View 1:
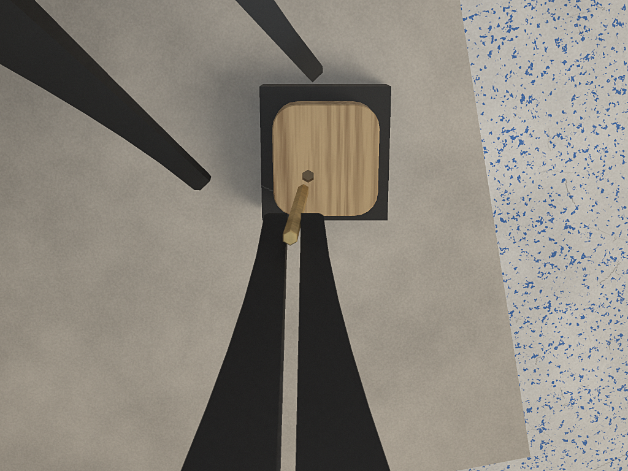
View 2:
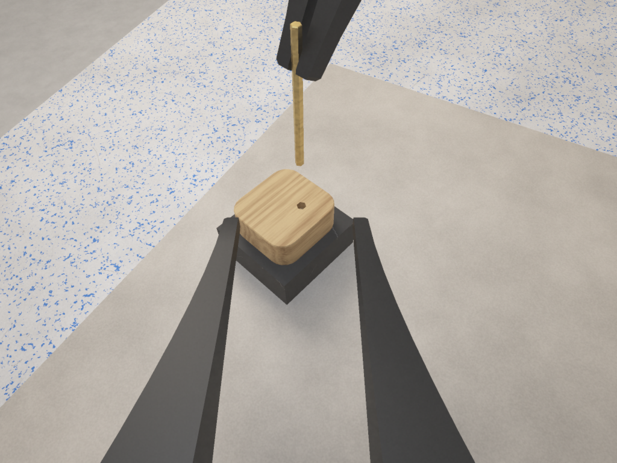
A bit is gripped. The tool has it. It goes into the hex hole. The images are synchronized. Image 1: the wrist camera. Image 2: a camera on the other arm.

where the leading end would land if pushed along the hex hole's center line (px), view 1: (304, 173)
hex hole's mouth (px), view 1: (308, 176)
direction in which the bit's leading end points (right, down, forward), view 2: [0.00, 0.56, 0.83]
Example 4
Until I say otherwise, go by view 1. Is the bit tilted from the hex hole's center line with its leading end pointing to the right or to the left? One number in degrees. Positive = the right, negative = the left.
+2
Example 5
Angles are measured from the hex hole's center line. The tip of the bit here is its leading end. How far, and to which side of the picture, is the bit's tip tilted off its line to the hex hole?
2° to the right
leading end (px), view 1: (303, 189)
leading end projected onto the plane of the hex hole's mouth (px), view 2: (301, 208)
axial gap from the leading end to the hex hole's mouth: 25.5 mm
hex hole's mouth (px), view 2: (301, 205)
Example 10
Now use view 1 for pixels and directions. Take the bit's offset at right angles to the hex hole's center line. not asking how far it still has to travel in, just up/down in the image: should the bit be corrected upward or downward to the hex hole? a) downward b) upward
a
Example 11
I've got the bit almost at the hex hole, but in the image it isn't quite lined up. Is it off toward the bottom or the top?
top
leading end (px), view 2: (299, 163)
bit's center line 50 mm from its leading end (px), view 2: (296, 31)
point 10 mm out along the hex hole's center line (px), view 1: (307, 182)
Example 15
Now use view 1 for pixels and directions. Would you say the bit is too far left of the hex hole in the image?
Yes
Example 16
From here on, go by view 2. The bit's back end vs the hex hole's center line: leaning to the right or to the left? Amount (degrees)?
right, 1 deg
